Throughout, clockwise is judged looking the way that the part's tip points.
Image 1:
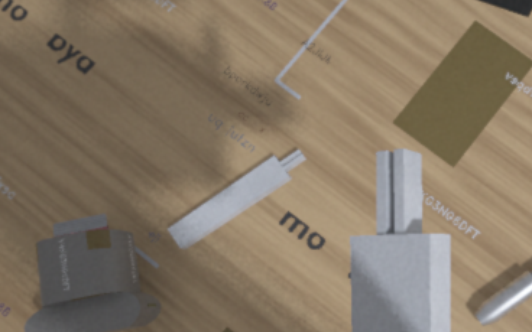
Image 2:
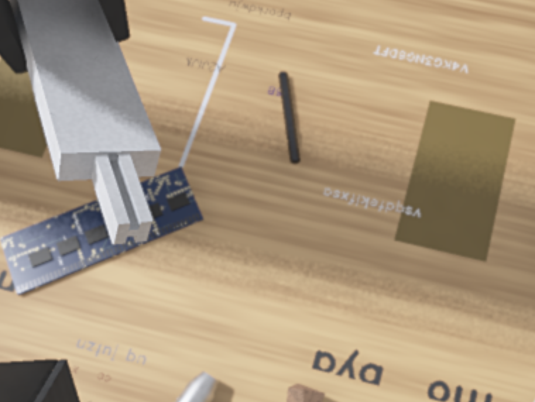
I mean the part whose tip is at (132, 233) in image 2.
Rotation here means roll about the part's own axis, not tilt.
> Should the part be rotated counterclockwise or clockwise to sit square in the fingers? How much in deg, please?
clockwise, 26 degrees

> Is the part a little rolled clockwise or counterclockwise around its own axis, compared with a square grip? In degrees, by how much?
counterclockwise, 26 degrees
